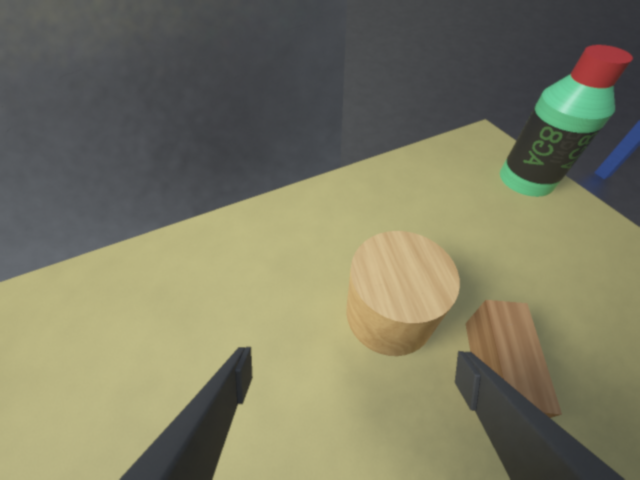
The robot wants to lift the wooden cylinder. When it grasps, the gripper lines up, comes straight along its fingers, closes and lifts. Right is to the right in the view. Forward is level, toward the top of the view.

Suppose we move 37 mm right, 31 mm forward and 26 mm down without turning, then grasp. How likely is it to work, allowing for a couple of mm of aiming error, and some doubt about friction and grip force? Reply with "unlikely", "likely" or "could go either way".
unlikely

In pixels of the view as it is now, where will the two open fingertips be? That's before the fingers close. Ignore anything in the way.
(337, 317) and (494, 320)

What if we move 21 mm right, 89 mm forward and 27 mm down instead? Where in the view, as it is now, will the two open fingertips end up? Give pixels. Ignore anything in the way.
(310, 232) and (439, 234)

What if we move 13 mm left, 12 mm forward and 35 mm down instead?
(243, 359) and (403, 362)

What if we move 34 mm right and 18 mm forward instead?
(334, 319) and (523, 322)

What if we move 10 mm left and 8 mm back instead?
(223, 382) and (433, 387)
